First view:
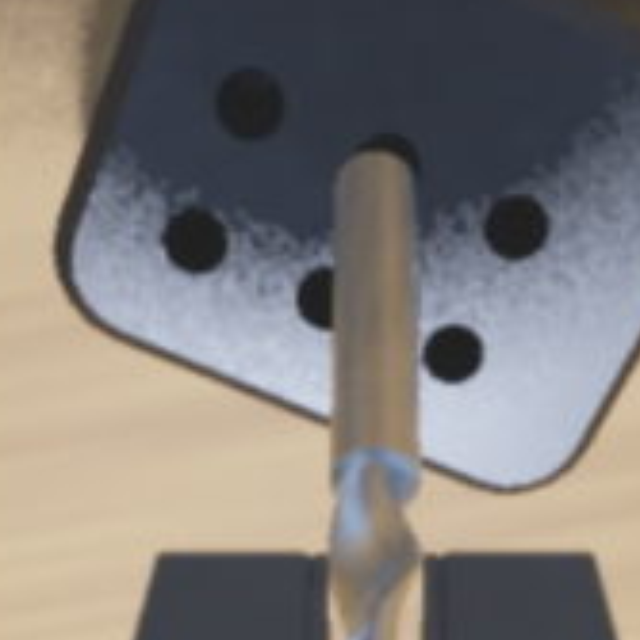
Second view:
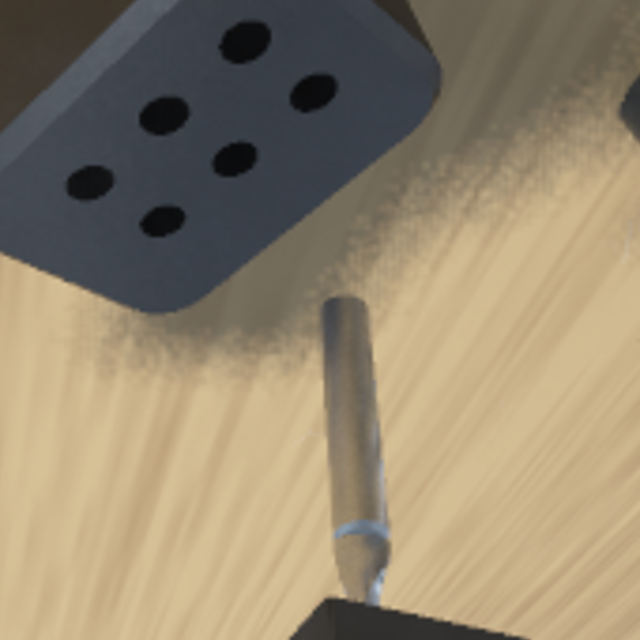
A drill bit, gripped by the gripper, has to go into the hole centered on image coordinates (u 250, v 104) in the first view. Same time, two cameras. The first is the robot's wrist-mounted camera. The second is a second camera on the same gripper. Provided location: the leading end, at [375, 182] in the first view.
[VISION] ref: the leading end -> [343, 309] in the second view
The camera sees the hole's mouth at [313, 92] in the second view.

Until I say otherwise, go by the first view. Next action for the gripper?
Tilt the drill bit's tail end 18 deg toward the top of the picture, pivoting on its leading end. Move the drill bit 9.0 mm left. Then slide it straight in.
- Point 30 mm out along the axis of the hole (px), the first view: [237, 224]
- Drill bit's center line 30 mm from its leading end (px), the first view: [375, 494]
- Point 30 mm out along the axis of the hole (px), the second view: [407, 311]
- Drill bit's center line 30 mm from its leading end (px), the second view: [362, 545]
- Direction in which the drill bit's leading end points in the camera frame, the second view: [-0.02, -0.80, 0.60]
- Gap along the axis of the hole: 22.4 mm
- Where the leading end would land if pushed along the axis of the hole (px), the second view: [281, 153]
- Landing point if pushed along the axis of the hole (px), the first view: [365, 99]
